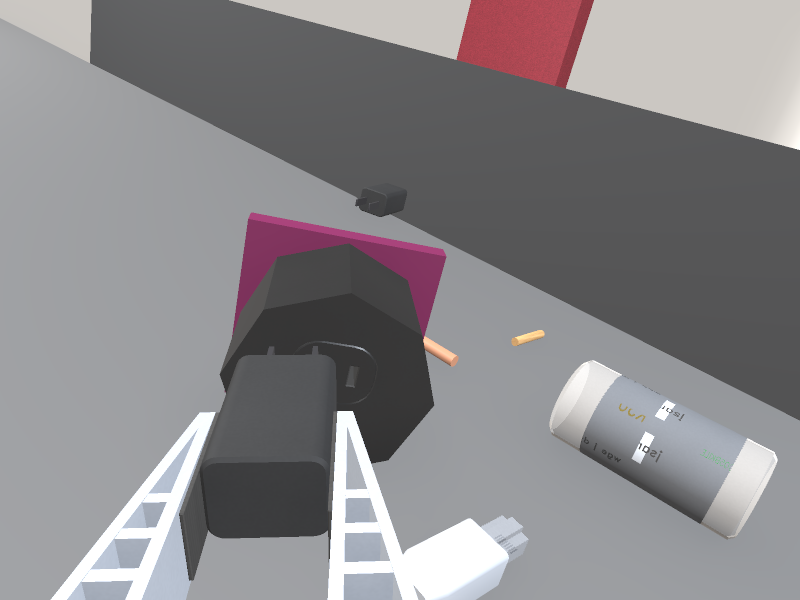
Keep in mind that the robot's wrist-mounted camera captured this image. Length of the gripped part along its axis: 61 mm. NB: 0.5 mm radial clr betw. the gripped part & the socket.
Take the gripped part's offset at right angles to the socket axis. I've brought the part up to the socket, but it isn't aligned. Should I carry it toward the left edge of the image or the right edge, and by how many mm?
The right edge, 12 mm

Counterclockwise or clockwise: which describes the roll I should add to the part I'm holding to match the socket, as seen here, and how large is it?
Clockwise, 11°.

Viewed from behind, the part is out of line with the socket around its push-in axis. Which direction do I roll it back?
Clockwise

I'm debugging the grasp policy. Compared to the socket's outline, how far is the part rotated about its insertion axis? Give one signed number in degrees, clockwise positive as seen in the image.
-11°

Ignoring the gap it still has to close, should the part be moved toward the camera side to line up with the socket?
No

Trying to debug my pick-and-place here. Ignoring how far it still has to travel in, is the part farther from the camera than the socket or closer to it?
Closer
